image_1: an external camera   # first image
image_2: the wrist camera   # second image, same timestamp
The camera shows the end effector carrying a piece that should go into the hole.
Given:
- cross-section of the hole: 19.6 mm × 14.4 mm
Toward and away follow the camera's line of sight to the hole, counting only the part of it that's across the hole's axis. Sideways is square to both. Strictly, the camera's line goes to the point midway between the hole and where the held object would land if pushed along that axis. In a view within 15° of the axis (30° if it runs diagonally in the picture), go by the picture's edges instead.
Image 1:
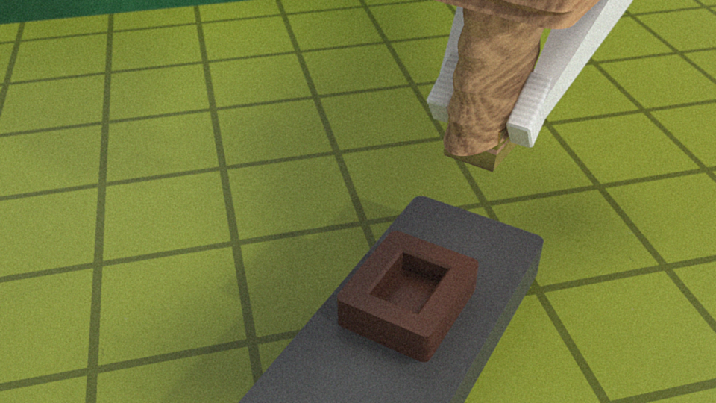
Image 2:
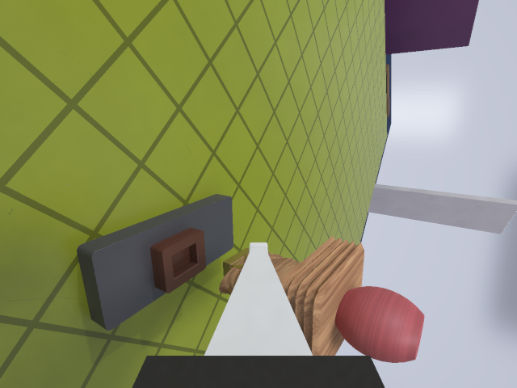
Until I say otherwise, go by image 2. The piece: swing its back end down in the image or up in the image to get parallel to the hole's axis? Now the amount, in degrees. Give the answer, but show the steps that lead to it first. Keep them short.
Tip at (235, 265)
50 mm back along its center line: (332, 302)
If it were straight, that would be at (335, 299)
The difference has a component of 4.5 px down in the image
At about 2.63 px/mm, that's 4.5 / 2.63 = 1.7 mm
Its back end leans asin(1.7 / 50) = 2° that way, so its tip points up in the image
So: Up, 2°

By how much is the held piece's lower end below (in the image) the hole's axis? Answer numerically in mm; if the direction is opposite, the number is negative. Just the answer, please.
-5.9

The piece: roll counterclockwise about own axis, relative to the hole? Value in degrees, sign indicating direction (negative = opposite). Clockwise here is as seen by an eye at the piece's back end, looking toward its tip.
-1

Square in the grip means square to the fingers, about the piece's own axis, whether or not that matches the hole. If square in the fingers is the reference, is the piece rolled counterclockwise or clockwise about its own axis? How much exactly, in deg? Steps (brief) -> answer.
Across its tip, its midline runs from (234, 254) to (235, 276)
Square in the fingers, that would run from (234, 254) to (235, 276)
So it's rolled about 0°
So: 0°

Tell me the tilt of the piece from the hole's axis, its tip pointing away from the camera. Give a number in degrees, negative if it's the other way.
+5

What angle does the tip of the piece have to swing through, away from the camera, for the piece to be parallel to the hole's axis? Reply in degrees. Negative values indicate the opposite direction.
-5

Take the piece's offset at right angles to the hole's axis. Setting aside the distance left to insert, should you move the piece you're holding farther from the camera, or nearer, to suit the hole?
Farther

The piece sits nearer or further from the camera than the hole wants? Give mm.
Nearer, 14.4 mm.

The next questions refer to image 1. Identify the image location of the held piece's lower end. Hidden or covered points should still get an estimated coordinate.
(482, 148)

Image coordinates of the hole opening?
(409, 279)

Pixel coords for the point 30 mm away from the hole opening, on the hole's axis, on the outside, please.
(414, 191)

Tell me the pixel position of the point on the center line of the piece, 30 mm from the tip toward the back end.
(504, 28)

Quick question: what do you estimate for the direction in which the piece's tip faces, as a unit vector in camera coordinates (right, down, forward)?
[-0.06, 0.82, 0.56]

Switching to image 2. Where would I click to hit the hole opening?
(186, 260)

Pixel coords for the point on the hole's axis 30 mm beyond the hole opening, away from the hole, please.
(225, 274)

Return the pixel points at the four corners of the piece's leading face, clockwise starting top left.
(222, 261), (245, 248), (246, 269), (224, 284)

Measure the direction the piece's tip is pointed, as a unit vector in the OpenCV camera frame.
[-0.80, -0.14, 0.58]

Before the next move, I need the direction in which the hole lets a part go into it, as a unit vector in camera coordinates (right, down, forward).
[-0.85, -0.14, 0.51]

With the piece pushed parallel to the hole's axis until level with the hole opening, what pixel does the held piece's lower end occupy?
(174, 245)

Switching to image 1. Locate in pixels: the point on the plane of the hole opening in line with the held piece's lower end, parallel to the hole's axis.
(466, 279)
